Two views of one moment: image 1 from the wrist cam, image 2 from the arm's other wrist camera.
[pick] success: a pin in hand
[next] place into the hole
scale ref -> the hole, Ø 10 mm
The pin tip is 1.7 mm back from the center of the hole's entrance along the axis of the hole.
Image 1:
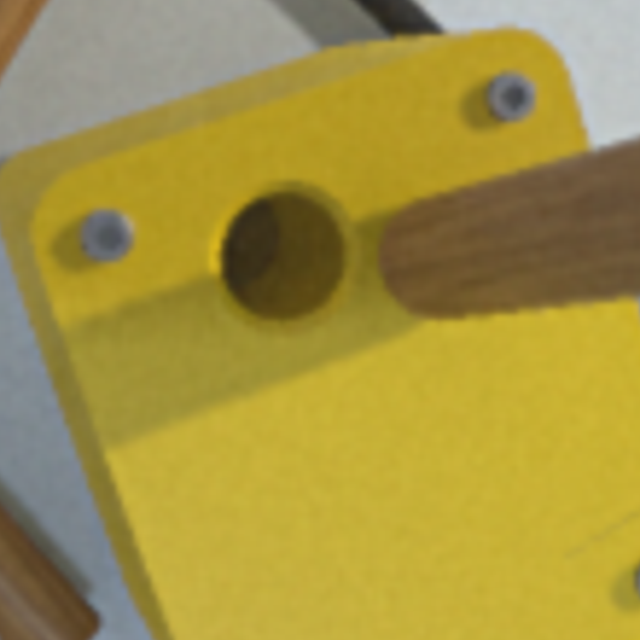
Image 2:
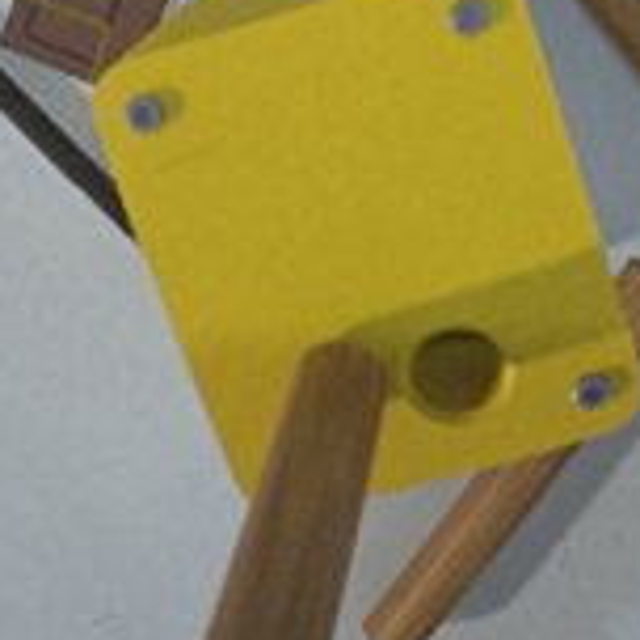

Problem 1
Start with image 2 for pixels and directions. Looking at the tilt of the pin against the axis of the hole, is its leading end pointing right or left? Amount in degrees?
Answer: 4 degrees right

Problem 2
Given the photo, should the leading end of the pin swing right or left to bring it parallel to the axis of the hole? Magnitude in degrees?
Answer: 4 degrees left

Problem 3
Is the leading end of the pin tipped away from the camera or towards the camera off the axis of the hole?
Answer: towards

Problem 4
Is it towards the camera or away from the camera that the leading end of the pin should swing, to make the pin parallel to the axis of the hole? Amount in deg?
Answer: 9 degrees away

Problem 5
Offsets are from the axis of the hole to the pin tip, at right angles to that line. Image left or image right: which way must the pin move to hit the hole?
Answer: Image right

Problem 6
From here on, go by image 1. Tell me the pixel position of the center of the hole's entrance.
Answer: (285, 257)

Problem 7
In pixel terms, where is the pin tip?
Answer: (437, 258)

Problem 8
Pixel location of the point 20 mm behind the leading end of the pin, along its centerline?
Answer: (548, 236)

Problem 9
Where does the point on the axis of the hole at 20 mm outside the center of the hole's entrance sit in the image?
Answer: (352, 282)

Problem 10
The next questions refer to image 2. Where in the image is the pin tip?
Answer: (342, 379)

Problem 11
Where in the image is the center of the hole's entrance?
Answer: (457, 375)

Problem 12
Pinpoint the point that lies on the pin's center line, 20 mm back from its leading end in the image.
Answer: (308, 501)

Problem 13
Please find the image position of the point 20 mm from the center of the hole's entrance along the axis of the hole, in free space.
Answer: (459, 470)

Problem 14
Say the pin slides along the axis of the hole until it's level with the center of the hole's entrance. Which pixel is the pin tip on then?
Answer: (343, 372)

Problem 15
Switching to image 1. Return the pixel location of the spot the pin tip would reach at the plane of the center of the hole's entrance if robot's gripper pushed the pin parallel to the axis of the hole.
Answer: (431, 256)
